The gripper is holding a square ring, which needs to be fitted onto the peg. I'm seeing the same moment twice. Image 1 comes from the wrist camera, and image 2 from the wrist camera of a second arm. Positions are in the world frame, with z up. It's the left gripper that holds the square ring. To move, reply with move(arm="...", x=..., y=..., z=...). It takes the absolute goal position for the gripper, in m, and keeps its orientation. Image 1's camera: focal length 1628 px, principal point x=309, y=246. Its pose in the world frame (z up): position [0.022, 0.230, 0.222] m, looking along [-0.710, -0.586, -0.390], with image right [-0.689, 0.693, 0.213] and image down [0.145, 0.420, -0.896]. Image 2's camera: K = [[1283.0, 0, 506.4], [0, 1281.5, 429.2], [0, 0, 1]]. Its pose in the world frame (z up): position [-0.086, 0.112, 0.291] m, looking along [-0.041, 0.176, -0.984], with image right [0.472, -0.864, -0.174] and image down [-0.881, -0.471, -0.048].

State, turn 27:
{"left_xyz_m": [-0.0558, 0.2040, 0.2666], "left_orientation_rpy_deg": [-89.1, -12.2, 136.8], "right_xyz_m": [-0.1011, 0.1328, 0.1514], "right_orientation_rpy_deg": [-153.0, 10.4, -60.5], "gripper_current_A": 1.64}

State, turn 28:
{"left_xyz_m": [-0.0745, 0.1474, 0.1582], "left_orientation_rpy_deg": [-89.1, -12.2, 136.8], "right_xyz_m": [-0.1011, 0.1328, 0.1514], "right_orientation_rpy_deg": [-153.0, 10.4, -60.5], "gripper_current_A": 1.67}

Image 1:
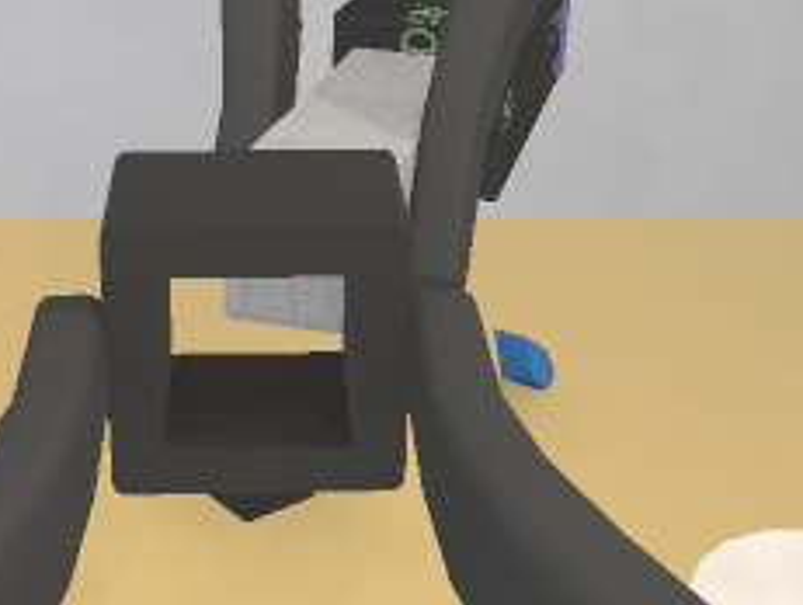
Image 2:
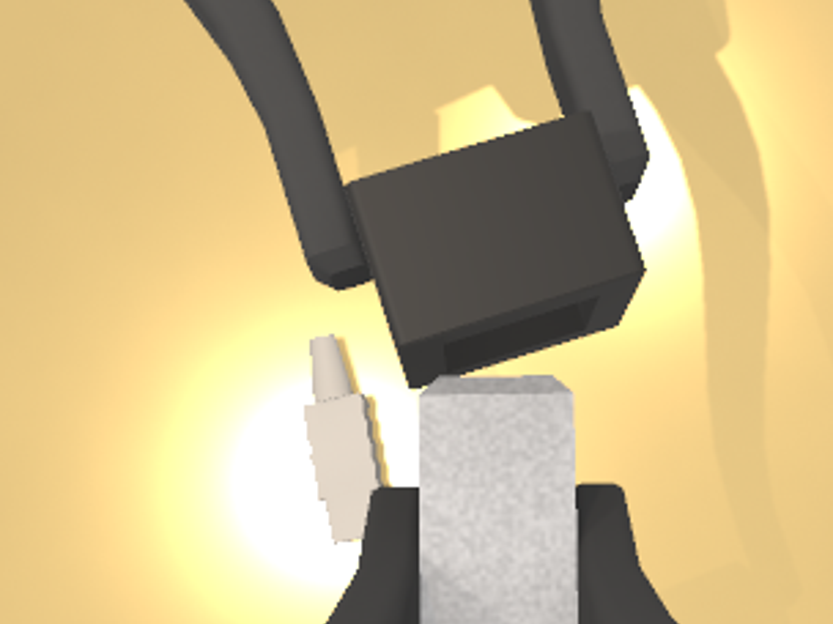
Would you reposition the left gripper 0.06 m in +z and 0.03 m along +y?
move(arm="left", x=-0.0745, y=0.1774, z=0.2182)
